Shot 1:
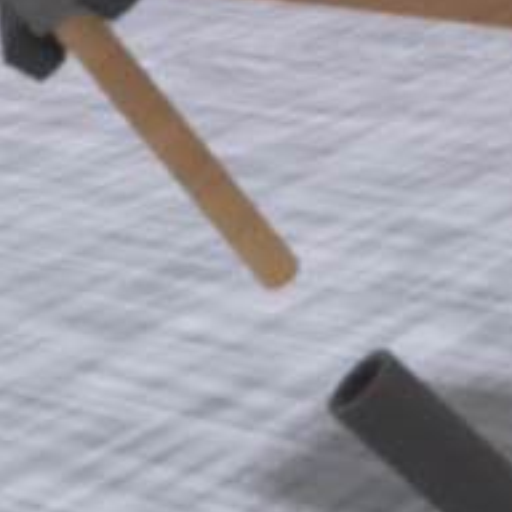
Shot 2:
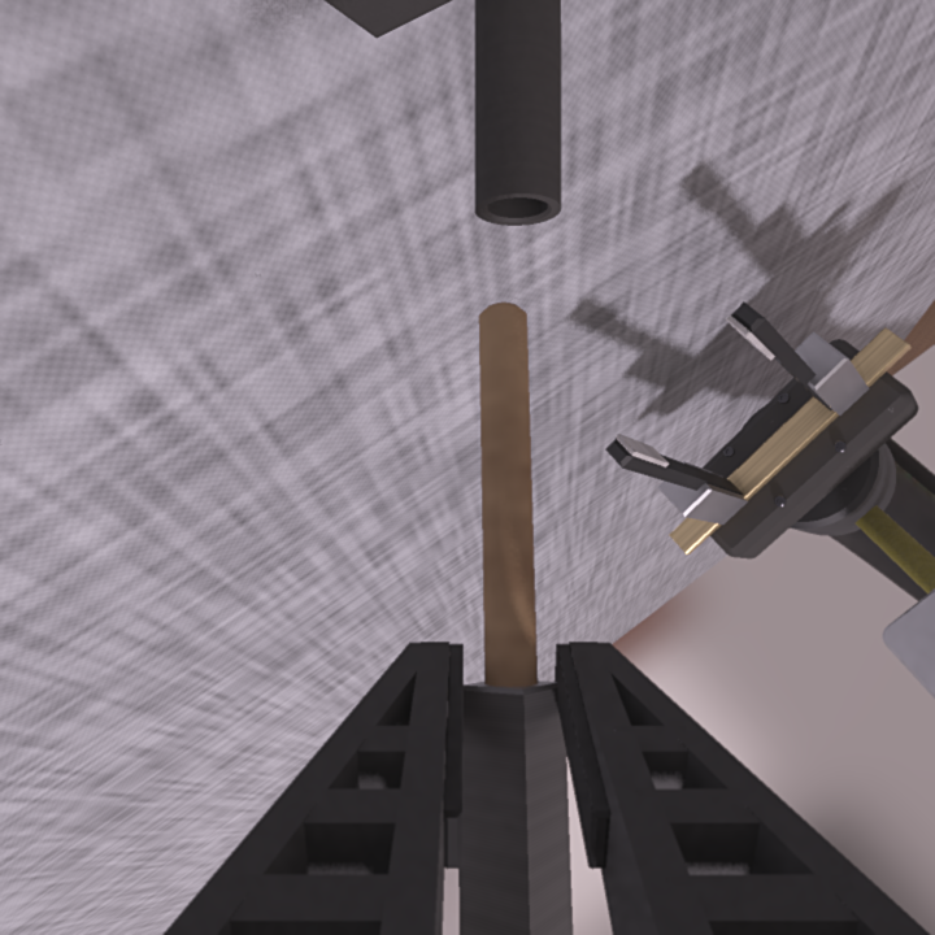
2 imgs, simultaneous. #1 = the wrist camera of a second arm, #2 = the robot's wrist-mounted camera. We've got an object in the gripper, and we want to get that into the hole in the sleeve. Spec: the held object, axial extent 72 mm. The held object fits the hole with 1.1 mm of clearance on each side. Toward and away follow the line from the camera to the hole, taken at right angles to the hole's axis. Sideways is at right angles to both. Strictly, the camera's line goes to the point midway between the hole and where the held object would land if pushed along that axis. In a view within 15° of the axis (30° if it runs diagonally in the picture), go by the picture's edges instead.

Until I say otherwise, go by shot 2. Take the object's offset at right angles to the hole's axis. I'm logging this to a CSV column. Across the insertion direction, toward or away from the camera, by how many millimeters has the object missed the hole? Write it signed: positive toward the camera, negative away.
7
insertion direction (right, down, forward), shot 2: [0.00, -1.00, 0.01]
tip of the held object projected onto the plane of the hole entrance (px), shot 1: (364, 351)
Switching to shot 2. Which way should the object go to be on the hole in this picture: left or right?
right
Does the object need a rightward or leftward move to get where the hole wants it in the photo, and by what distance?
Rightward, 2 mm
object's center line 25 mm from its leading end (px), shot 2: (507, 510)
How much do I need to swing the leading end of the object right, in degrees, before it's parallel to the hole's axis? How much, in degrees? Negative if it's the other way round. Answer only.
1
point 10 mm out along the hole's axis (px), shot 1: (305, 332)
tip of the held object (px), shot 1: (287, 280)
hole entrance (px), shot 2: (517, 210)
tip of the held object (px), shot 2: (502, 309)
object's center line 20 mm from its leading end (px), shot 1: (191, 163)
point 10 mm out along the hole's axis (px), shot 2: (517, 285)
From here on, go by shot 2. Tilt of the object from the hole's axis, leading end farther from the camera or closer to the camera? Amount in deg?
10 deg farther
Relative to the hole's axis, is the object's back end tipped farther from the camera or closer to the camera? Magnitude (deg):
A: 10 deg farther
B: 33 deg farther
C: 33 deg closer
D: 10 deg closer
D
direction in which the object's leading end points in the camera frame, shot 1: [0.63, 0.74, 0.26]
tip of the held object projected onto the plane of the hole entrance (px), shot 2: (502, 189)
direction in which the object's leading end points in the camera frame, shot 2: [-0.01, -0.98, 0.19]
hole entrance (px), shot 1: (358, 381)
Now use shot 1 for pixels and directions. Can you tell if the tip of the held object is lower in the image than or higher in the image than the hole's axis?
higher
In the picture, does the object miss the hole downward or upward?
It misses upward in the picture.
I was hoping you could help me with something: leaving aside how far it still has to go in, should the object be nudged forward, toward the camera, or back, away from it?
forward
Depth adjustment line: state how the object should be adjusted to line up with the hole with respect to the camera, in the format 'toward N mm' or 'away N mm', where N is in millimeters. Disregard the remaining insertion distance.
toward 6 mm
